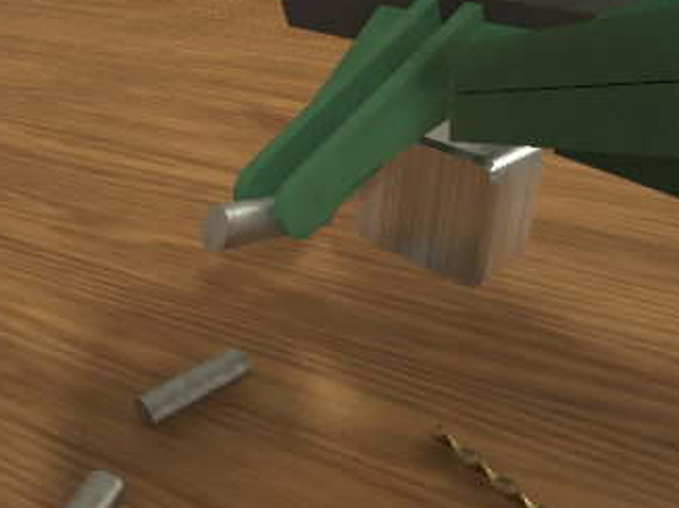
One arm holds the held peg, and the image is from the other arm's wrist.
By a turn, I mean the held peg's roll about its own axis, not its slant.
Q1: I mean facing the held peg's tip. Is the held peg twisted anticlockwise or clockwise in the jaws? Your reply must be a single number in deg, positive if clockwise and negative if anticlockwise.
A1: 19
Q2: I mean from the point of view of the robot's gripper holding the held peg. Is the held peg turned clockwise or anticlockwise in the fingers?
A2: Anticlockwise
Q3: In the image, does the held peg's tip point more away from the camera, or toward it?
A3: Toward
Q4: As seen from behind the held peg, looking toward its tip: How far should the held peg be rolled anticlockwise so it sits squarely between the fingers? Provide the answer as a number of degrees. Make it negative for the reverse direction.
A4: -19
